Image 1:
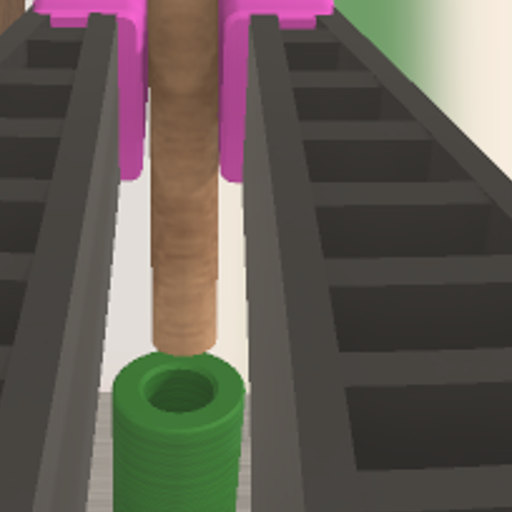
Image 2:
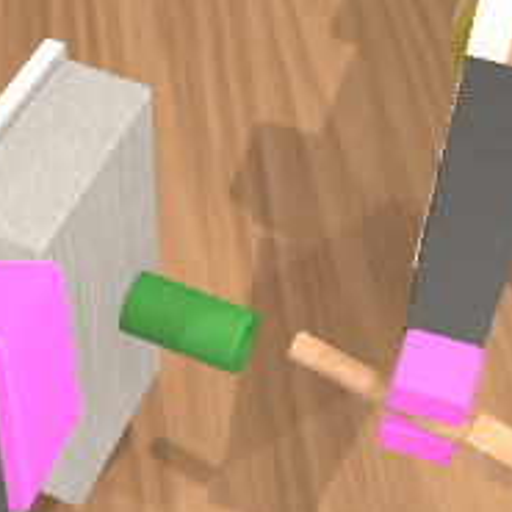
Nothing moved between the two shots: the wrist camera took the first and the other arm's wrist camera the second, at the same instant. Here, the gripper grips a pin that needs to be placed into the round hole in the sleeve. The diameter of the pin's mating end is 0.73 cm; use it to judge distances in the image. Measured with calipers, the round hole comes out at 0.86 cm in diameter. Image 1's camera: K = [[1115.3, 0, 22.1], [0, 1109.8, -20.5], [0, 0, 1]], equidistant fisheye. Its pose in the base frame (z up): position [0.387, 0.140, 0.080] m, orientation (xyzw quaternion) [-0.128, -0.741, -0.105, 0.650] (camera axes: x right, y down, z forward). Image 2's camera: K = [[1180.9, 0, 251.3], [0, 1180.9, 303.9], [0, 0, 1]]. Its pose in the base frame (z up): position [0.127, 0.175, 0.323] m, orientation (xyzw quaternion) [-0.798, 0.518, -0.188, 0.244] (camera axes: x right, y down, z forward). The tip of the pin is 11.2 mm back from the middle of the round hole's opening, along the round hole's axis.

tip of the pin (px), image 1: (184, 340)
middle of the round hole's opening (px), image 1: (178, 387)
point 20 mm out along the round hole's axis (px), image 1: (181, 252)
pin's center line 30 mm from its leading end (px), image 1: (183, 88)
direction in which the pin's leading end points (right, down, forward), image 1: [0.05, 0.98, 0.18]
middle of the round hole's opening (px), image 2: (246, 343)
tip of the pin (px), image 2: (295, 344)
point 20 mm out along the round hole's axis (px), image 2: (321, 372)
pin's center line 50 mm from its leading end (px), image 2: (478, 441)
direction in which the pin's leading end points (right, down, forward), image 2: [-0.85, -0.45, 0.26]
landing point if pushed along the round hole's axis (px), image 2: (253, 328)
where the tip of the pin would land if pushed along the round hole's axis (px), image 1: (181, 412)
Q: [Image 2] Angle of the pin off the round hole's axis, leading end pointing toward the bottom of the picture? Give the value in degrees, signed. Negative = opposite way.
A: -7
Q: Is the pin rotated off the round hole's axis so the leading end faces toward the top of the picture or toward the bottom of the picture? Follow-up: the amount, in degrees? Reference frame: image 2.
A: up, 7°
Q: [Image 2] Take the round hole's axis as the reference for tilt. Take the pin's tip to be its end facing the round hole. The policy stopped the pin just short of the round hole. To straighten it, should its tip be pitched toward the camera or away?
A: Its tip should be pitched toward the camera.
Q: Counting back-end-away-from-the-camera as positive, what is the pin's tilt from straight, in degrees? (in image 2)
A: -4 degrees
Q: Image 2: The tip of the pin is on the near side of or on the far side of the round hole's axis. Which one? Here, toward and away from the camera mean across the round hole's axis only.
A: far side
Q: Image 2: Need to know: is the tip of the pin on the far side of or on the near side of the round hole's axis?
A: far side
